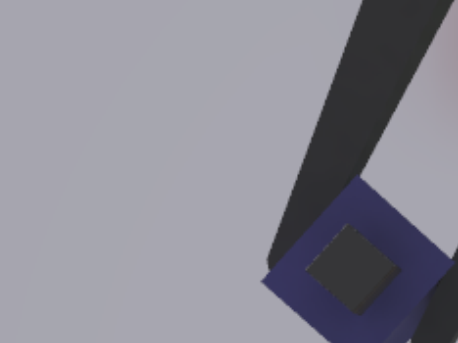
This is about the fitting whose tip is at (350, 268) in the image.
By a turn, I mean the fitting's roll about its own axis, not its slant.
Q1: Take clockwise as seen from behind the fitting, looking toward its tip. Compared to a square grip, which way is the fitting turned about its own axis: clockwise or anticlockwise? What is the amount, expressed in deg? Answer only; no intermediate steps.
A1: anticlockwise, 15°
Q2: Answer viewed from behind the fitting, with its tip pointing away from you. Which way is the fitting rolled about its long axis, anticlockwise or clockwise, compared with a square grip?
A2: anticlockwise
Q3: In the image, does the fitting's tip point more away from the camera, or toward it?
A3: toward
